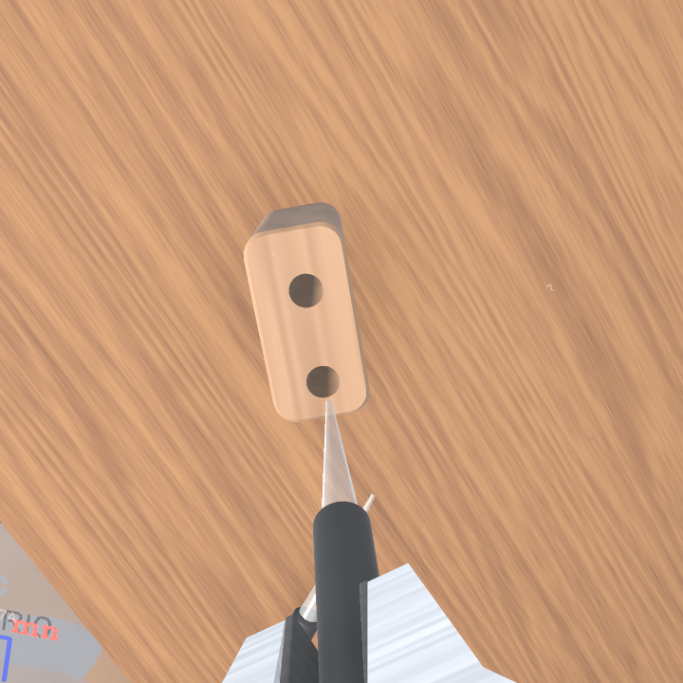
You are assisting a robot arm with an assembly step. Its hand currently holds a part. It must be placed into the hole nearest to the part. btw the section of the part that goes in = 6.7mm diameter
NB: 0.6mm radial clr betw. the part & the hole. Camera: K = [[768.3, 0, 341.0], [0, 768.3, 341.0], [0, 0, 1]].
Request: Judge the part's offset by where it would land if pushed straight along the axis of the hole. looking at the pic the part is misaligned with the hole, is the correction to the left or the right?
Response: to the left
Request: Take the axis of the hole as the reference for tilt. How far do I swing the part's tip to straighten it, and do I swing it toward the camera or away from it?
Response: 5°, away from the camera
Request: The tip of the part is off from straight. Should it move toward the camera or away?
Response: away
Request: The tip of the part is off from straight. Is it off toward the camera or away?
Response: toward
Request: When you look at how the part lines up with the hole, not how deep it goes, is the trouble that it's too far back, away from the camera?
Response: Yes
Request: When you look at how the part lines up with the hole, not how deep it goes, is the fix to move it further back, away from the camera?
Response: No
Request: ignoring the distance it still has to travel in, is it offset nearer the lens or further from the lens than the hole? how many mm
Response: further from the lens, 1 mm
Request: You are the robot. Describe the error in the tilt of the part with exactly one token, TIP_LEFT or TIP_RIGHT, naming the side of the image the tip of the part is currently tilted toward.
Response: TIP_LEFT
